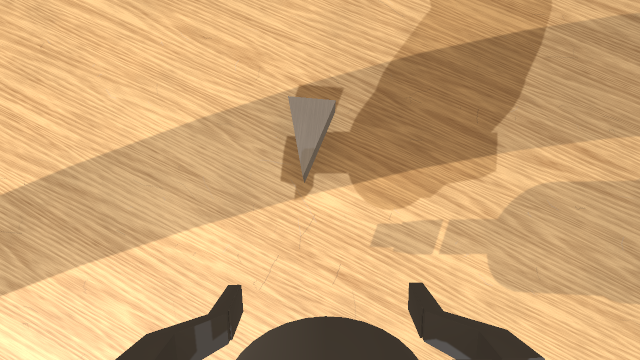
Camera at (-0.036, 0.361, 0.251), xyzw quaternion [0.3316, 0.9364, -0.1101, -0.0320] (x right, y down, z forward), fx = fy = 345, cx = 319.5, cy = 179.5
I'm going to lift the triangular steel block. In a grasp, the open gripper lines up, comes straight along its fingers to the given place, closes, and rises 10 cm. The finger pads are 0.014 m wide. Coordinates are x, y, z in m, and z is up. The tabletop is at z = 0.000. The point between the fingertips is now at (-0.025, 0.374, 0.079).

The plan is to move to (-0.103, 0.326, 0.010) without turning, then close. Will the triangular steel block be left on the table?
Yes.
